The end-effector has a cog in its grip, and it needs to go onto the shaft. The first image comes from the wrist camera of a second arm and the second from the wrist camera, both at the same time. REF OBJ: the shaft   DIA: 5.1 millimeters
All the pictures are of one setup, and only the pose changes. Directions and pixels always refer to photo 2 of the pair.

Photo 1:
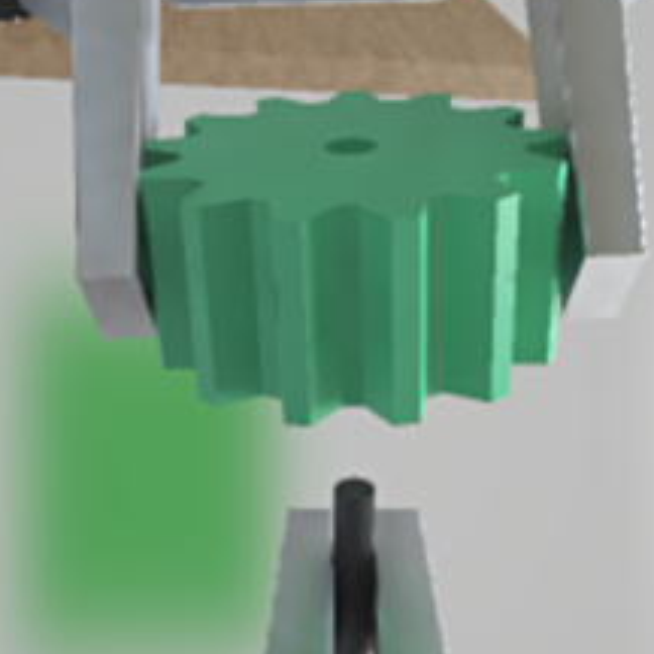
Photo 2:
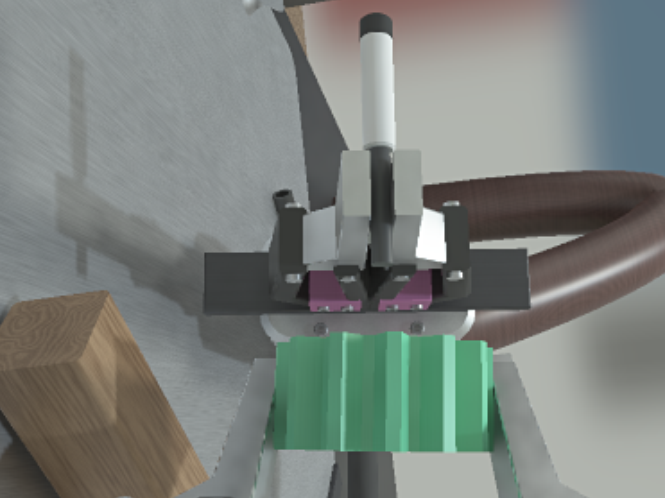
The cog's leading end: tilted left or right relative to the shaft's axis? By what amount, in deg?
2 degrees right
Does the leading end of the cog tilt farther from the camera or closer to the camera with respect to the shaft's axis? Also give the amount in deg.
0 degrees
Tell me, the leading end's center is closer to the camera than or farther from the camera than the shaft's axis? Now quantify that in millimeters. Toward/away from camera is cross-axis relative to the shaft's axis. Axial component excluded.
4.0 mm closer
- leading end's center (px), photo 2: (384, 347)
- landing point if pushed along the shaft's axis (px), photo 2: (382, 260)
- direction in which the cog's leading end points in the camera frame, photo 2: [0.02, -0.98, 0.19]

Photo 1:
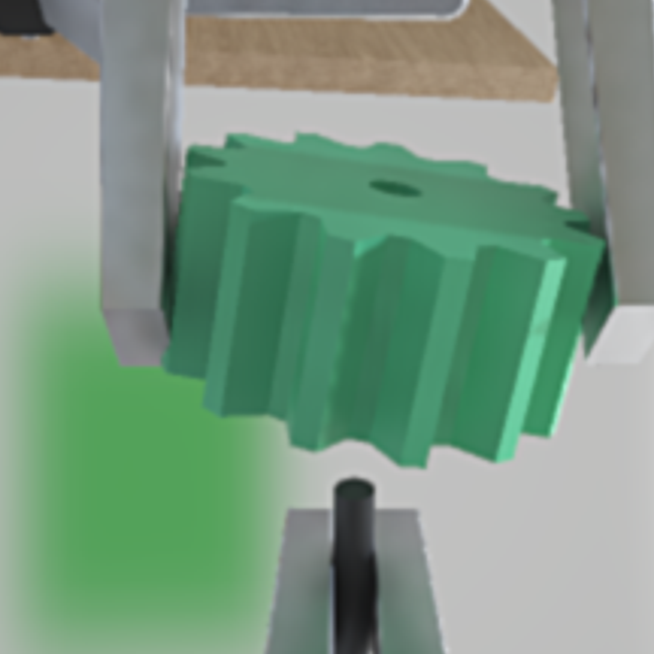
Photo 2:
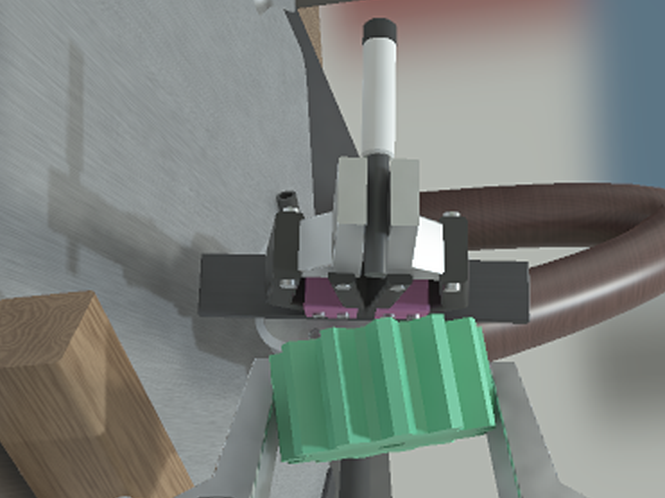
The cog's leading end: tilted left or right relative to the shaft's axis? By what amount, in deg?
10 degrees left
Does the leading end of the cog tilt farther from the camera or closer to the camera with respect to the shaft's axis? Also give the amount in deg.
5 degrees farther
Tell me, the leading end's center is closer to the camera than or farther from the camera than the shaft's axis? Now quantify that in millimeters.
0.2 mm closer
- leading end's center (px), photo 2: (375, 344)
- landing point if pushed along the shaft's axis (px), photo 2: (376, 274)
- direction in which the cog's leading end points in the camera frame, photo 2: [-0.15, -0.95, 0.26]

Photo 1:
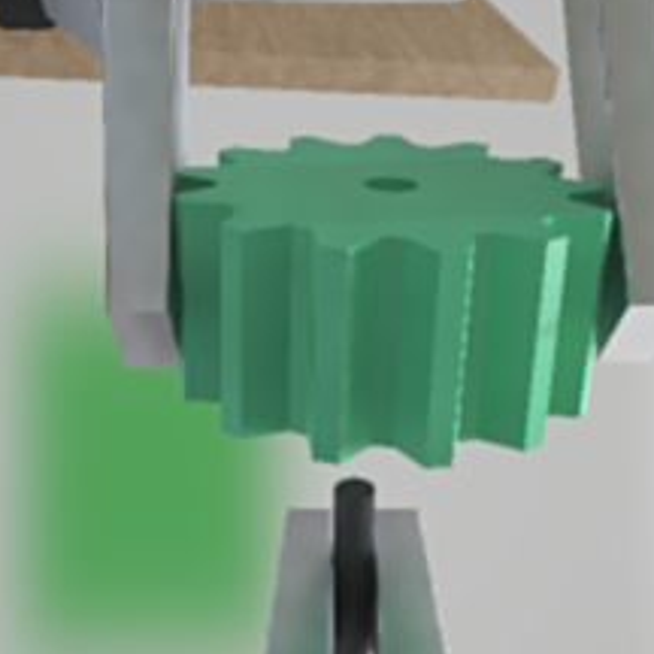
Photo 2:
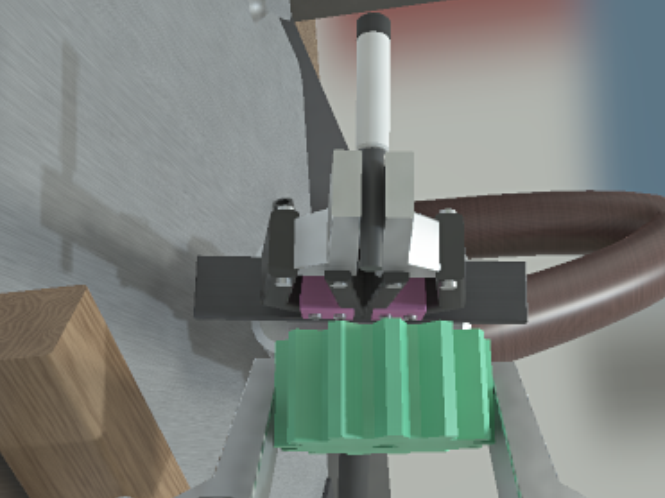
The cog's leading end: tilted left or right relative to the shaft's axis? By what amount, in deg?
2 degrees left
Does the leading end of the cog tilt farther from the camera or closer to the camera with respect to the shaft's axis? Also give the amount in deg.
4 degrees farther
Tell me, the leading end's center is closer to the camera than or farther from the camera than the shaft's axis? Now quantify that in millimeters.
1.7 mm farther
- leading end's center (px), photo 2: (382, 344)
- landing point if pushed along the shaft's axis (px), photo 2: (383, 270)
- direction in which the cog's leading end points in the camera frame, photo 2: [-0.02, -0.96, 0.27]

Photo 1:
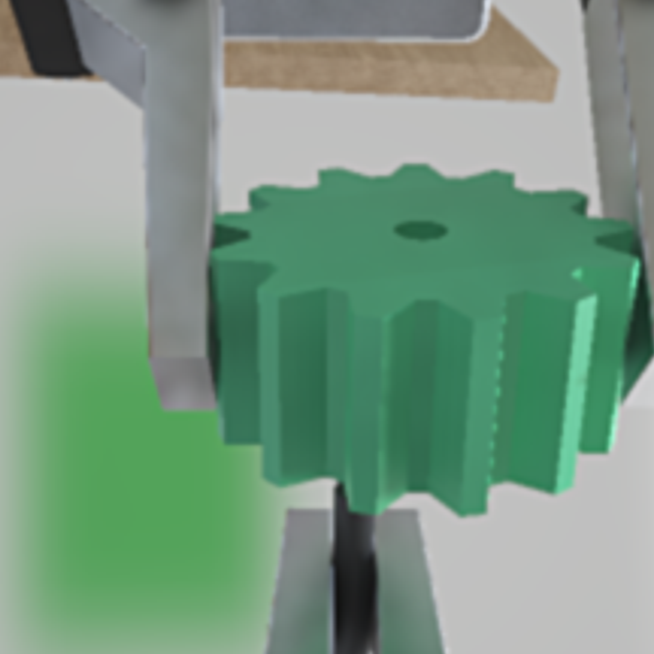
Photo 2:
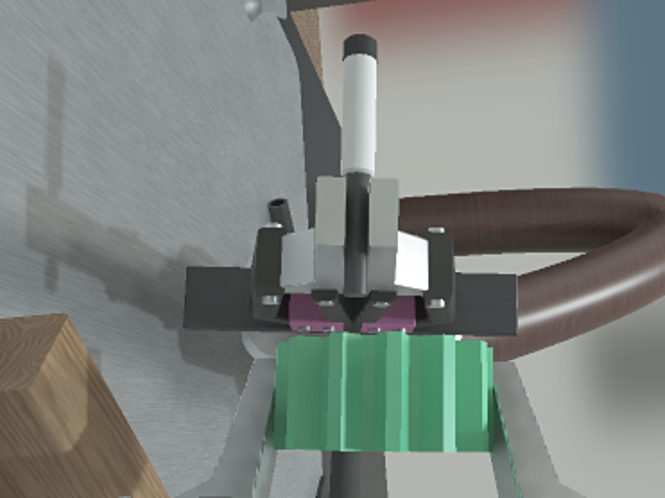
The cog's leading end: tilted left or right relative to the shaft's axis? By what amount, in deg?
0 degrees
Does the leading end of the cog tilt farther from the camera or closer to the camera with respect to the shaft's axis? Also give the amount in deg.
0 degrees
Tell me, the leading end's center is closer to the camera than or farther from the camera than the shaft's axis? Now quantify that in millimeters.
0.2 mm farther
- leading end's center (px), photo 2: (384, 347)
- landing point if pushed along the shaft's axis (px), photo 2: (385, 296)
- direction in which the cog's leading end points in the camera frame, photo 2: [0.02, -0.98, 0.19]

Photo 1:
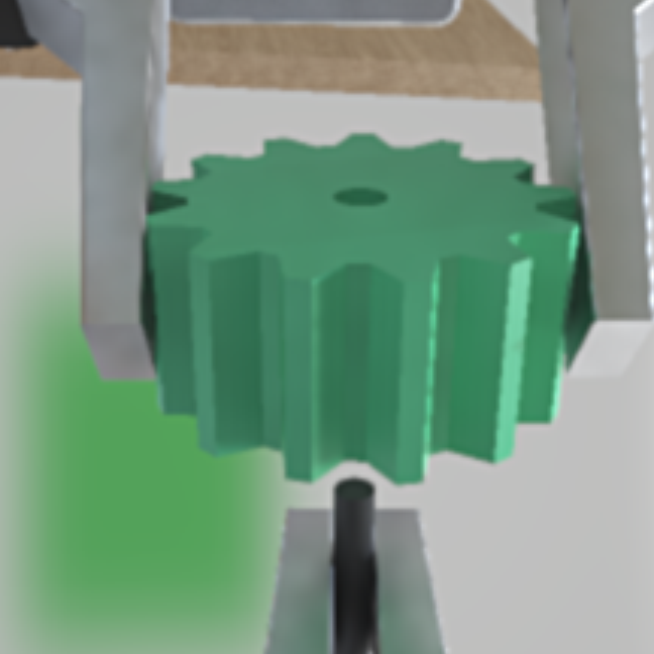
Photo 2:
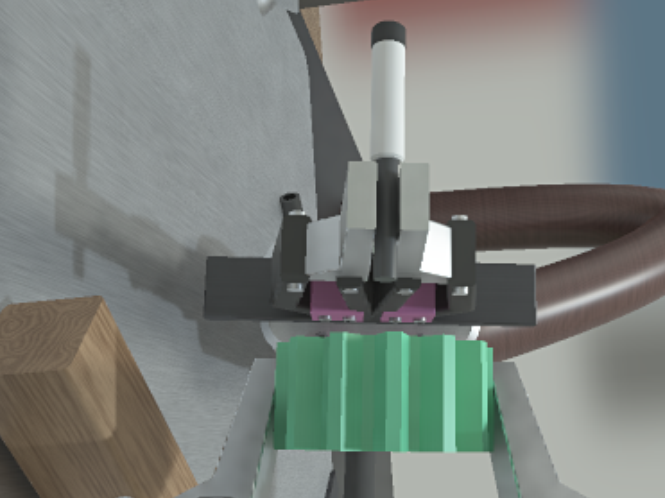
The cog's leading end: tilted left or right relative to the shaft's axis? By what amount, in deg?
0 degrees
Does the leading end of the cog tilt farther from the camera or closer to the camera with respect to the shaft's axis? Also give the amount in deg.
0 degrees
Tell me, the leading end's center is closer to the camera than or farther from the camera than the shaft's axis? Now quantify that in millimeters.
0.0 mm
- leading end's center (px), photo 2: (384, 347)
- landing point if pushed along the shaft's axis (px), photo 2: (385, 279)
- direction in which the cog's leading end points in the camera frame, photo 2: [0.02, -0.98, 0.19]
